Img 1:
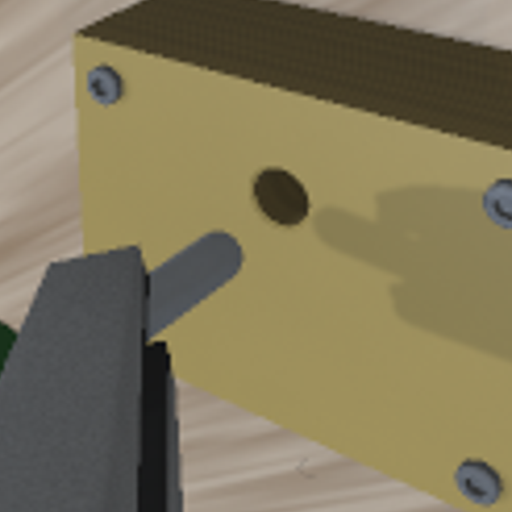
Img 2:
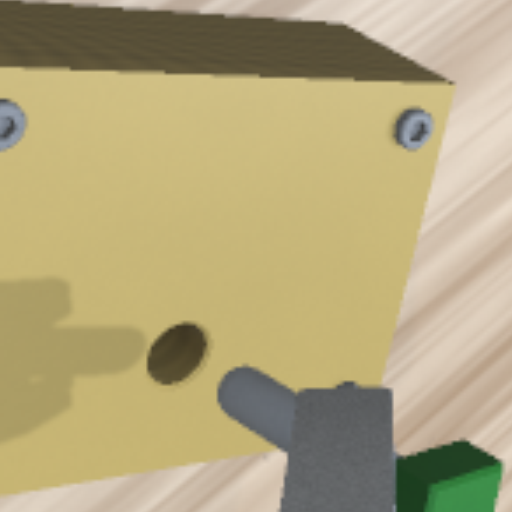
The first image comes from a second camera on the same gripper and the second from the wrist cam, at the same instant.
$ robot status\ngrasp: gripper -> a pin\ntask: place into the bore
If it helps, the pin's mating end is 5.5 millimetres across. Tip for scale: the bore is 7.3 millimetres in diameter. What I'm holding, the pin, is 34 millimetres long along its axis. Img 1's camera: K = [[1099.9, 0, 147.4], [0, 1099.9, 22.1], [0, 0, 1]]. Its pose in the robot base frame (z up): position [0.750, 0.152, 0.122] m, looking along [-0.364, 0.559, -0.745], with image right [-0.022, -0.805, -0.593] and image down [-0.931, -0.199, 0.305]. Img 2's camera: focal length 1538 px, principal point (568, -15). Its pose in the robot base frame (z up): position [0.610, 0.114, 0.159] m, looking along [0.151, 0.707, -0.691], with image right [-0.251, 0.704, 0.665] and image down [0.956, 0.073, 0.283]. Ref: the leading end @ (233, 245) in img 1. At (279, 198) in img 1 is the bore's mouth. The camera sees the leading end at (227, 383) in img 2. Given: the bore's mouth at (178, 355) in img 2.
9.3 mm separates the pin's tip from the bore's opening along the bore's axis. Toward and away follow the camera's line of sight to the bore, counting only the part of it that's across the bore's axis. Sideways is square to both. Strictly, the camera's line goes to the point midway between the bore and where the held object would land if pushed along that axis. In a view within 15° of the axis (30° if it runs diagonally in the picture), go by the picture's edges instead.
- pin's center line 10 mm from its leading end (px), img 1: (171, 289)
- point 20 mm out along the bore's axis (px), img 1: (180, 282)
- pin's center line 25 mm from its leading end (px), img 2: (391, 484)
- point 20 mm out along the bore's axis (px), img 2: (275, 445)
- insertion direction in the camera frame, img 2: [-0.66, -0.28, 0.69]
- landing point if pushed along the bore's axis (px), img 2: (184, 343)
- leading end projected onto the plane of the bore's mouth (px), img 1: (276, 208)
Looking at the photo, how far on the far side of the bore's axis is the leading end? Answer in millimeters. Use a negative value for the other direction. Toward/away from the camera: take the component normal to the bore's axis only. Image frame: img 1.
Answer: +1.3
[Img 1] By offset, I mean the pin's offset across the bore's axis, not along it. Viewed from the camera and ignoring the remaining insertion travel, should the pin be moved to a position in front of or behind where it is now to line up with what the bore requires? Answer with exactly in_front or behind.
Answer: in_front
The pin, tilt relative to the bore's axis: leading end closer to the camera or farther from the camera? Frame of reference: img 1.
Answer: closer
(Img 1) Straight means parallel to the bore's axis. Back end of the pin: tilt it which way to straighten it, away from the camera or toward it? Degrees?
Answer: Toward the camera, 7.4°
